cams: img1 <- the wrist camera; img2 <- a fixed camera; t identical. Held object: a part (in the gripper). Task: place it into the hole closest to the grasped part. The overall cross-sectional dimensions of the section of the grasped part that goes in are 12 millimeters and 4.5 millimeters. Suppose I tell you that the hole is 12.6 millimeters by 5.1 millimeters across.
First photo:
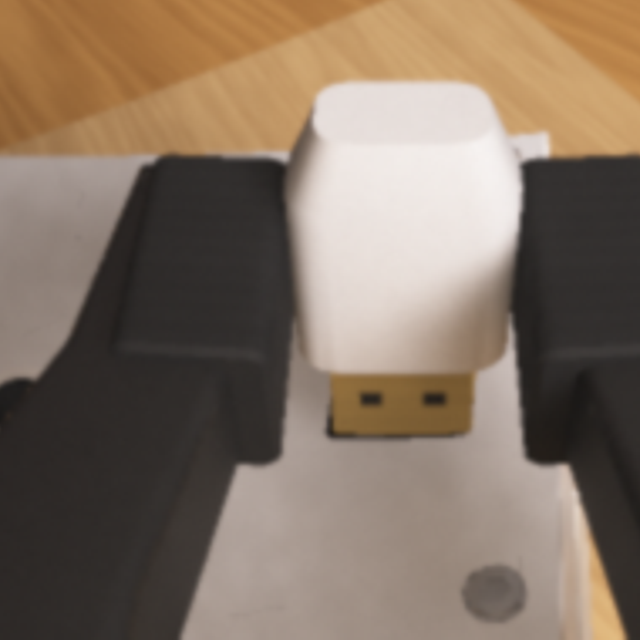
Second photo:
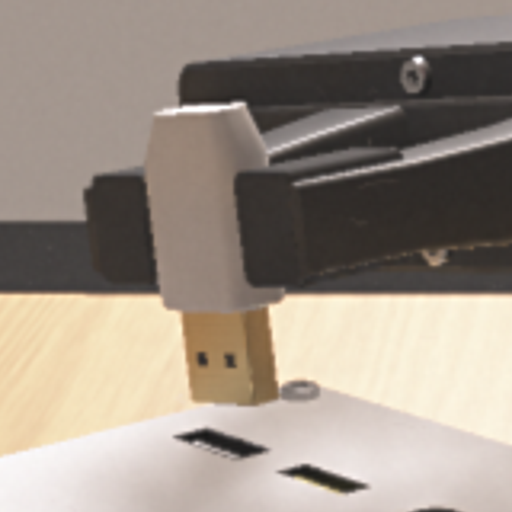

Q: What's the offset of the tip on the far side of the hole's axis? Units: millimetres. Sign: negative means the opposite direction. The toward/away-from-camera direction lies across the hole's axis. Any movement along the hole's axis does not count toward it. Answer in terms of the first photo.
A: -3.6
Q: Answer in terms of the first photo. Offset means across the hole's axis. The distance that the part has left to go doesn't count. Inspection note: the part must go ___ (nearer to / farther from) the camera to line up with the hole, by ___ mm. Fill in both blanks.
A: Farther from, 3.6 mm
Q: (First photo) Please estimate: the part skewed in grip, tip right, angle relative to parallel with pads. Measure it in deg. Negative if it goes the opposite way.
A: 0
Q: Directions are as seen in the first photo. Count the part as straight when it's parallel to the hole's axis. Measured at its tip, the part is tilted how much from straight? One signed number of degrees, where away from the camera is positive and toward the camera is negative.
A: +2°
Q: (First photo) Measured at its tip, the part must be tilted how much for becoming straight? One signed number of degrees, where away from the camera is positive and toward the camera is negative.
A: -2°
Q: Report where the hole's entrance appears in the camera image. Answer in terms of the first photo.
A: (398, 413)
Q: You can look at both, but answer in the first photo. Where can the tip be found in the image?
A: (402, 415)
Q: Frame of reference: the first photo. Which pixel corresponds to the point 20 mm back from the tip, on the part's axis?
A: (402, 271)
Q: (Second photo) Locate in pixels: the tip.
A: (235, 401)
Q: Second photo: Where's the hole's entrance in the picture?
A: (221, 443)
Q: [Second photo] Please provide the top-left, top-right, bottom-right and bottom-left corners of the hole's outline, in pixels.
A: (174, 436), (206, 428), (269, 450), (237, 459)
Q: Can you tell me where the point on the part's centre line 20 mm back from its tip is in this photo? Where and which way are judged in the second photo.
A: (215, 241)
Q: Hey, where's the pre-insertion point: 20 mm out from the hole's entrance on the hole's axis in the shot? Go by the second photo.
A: (215, 285)
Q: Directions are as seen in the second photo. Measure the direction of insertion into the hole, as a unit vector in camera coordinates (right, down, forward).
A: [0.04, 0.98, 0.19]
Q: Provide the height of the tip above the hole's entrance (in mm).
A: 4.4
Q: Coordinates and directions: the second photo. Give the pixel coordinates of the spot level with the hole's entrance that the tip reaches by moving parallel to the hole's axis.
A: (236, 435)
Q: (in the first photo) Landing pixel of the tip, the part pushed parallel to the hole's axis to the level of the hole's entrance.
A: (410, 442)
